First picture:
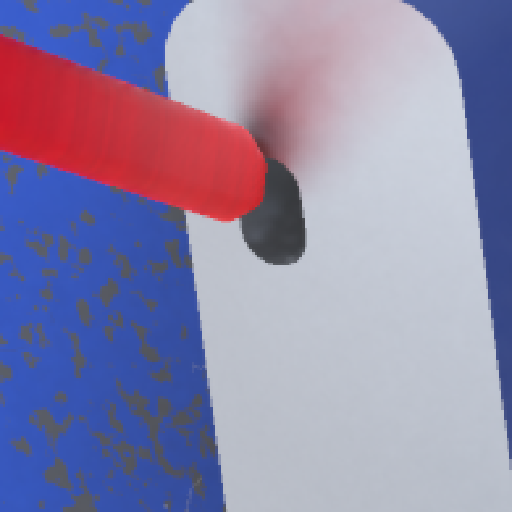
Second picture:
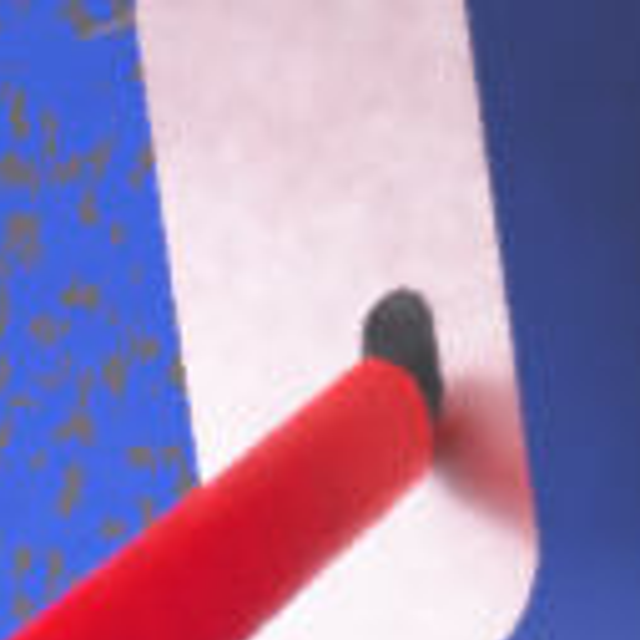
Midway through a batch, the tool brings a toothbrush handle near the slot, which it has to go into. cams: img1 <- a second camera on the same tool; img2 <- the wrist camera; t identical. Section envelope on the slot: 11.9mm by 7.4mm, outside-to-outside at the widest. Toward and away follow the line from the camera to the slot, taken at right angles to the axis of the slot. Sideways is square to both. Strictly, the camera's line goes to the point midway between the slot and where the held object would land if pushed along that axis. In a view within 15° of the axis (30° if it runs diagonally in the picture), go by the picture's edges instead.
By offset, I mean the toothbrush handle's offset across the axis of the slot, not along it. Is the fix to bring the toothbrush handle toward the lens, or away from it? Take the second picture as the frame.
Away from the lens, 2.5 mm.
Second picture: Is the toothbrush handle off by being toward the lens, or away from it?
Toward the lens, 2.5 mm.
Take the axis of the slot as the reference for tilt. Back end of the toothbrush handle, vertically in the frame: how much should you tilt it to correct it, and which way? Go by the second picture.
21°, up
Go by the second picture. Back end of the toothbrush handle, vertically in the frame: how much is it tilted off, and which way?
21°, down
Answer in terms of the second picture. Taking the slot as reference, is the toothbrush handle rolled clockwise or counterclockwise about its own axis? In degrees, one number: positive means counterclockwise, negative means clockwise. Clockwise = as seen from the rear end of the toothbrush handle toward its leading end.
0
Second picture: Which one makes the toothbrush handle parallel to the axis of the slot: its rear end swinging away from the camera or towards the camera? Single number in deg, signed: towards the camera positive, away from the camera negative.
-20
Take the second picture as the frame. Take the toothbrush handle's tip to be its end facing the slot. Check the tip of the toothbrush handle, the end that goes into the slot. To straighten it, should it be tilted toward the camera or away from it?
Toward the camera
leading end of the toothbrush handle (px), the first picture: (250, 180)
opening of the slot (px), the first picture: (270, 210)
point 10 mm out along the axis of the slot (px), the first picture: (226, 240)
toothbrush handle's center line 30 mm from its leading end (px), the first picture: (69, 116)
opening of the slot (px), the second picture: (401, 367)
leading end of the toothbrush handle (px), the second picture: (404, 409)
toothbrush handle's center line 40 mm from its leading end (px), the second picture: (181, 602)
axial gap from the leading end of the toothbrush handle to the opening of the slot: 1.6 mm
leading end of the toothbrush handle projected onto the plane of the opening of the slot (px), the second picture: (416, 411)
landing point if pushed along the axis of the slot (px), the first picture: (257, 176)
